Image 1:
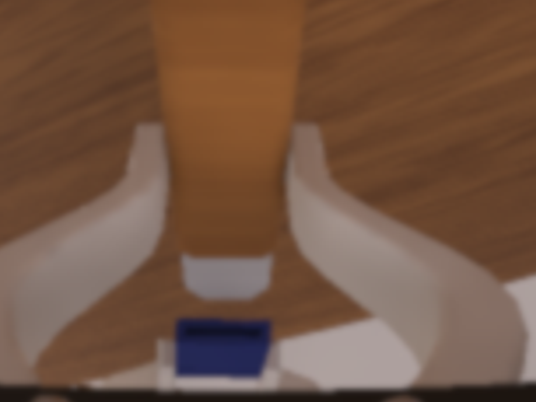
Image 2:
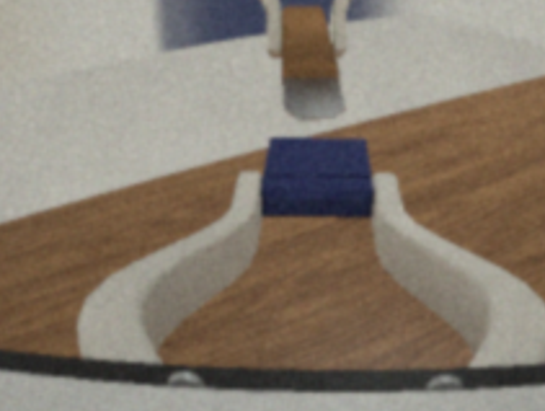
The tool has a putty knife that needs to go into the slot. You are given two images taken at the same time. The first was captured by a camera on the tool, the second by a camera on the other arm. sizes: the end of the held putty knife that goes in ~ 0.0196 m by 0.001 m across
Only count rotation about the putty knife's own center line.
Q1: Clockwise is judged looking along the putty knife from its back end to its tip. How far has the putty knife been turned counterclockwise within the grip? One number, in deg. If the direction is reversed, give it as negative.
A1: 0

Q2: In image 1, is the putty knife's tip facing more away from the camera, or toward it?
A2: away

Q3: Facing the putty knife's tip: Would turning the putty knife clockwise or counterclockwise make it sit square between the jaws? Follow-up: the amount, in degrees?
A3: 0°
